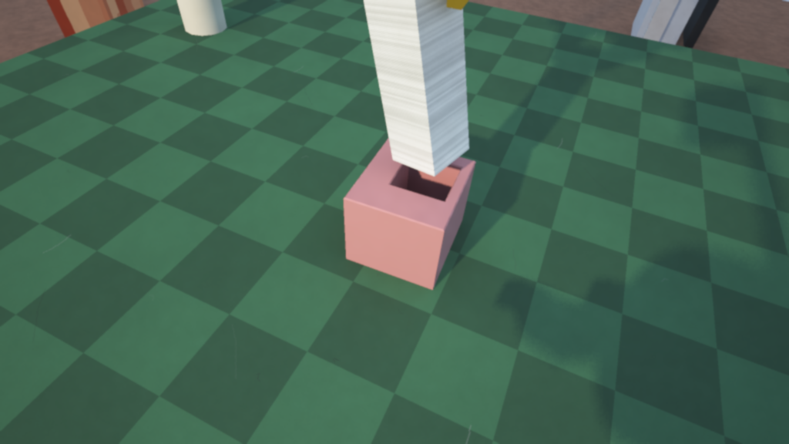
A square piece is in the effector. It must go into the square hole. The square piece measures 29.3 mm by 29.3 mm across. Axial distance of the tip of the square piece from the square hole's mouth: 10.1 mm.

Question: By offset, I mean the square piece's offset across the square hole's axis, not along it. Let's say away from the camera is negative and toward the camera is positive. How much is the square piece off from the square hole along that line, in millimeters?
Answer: -4 mm

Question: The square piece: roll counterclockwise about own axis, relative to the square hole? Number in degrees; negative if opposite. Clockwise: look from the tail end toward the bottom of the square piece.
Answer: -20.8

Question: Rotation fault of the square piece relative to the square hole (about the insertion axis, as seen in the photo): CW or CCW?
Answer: CW

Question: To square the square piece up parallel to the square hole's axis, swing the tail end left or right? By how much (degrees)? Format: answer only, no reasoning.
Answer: right, 12.2 degrees

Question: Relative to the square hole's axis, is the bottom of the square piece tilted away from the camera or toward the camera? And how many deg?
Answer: toward, 3.0 degrees

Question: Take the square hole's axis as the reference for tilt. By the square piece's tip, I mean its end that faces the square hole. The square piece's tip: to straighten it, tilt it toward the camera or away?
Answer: Away, by 3.0°.

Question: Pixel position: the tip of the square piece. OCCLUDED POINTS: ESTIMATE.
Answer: (430,156)

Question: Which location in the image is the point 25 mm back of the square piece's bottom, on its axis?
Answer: (426,114)

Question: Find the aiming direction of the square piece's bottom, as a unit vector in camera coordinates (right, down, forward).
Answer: [0.15, 0.74, 0.65]

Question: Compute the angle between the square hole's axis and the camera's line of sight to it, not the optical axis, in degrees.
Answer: 50.8 degrees

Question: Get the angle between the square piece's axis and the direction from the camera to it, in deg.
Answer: 57.1 degrees

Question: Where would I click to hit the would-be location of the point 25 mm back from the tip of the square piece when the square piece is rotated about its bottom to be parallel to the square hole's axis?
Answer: (436,116)

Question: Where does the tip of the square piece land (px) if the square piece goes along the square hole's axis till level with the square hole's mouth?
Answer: (428,170)

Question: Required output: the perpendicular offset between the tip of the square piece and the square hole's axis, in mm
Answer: 4 mm
